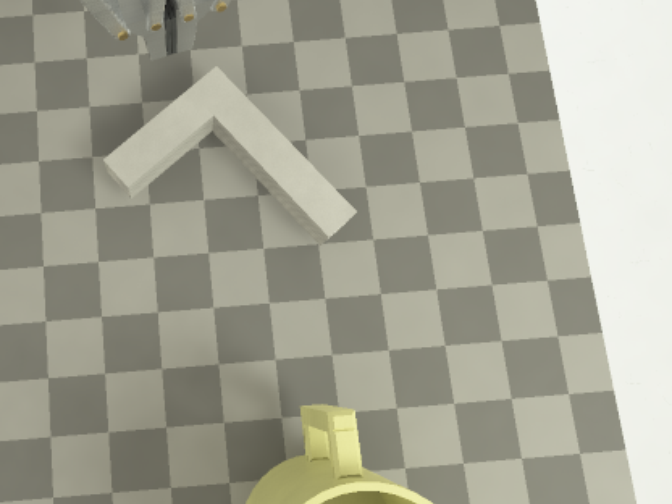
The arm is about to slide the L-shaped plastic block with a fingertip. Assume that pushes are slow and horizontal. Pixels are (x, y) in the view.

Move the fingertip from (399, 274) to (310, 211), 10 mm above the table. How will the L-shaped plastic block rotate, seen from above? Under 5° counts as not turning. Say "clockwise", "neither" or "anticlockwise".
neither
